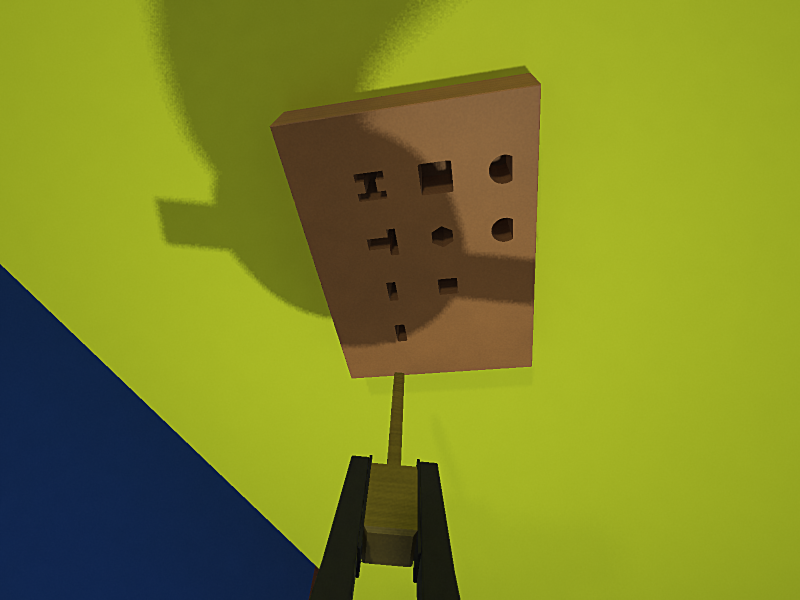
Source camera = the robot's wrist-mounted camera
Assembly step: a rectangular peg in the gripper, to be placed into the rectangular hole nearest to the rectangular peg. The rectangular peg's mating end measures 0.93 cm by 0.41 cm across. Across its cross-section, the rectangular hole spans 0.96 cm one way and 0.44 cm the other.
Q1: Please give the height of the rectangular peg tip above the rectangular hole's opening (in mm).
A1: 27 mm

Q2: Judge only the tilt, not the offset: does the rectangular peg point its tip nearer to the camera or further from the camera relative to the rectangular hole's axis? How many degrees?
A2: Further, 14°

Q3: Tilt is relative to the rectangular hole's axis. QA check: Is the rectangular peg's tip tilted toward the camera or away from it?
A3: The tip is tilted 14° away from the camera.

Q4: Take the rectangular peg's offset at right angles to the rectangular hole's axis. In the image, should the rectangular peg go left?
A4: Yes

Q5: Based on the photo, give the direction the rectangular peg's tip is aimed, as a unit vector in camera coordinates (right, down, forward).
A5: [0.03, -0.39, 0.92]

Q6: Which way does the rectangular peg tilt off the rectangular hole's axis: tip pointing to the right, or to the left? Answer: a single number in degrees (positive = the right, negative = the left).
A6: -1

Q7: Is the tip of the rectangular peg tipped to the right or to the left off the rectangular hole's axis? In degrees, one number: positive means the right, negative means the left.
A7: -1

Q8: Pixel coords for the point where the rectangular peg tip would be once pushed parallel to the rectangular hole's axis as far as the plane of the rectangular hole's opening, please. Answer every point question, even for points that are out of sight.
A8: [402, 336]

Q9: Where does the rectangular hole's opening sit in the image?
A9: [401, 333]

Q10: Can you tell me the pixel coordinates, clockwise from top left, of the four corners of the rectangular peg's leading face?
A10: [395, 372], [403, 373], [401, 390], [393, 390]

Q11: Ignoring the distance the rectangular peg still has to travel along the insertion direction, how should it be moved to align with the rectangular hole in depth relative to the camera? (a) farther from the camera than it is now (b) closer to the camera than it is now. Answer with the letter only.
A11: b

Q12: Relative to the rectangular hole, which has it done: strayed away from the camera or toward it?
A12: away

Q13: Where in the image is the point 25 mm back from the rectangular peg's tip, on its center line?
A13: [396, 422]

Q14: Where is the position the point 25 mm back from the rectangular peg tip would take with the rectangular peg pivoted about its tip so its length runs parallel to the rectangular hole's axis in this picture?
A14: [394, 435]

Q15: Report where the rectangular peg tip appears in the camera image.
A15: [398, 381]

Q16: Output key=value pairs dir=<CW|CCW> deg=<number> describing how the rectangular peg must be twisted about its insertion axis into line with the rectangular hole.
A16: dir=CCW deg=13

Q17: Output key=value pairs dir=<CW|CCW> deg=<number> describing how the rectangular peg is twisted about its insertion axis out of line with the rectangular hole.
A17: dir=CW deg=13
